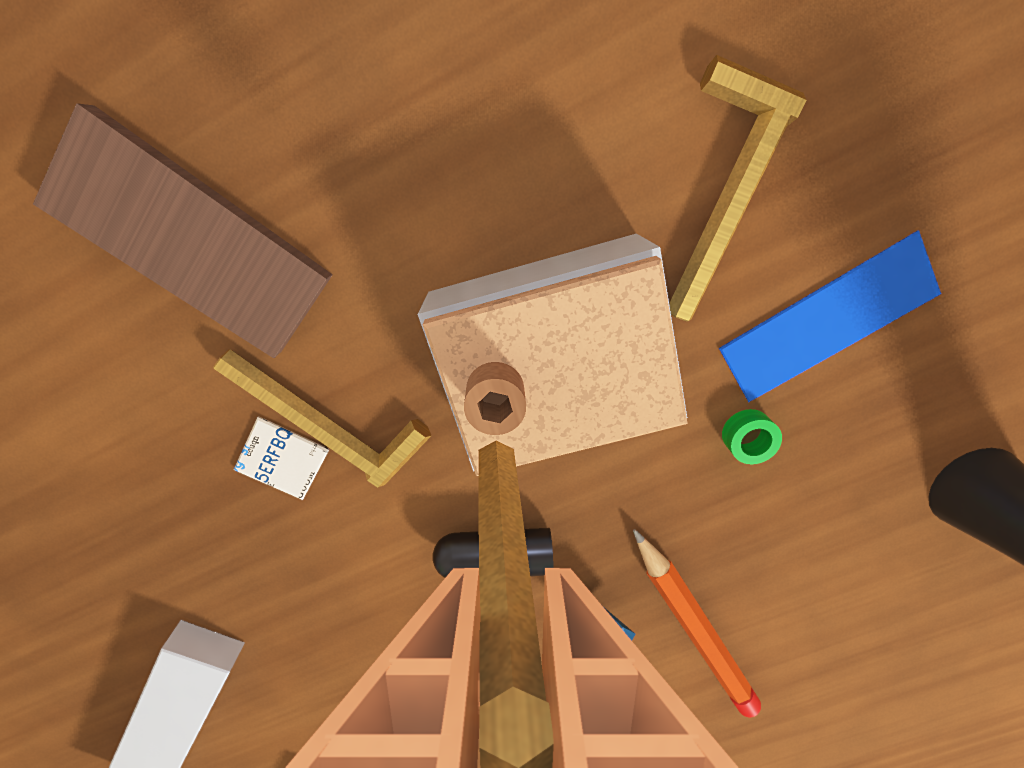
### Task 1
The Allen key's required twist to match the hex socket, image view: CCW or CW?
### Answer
CCW
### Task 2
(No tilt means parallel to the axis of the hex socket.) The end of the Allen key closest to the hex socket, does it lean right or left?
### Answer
It leans left.
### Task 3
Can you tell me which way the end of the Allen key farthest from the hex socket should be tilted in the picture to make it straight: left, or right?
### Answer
Left
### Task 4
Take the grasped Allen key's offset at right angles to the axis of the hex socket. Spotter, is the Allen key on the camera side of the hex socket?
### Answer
No
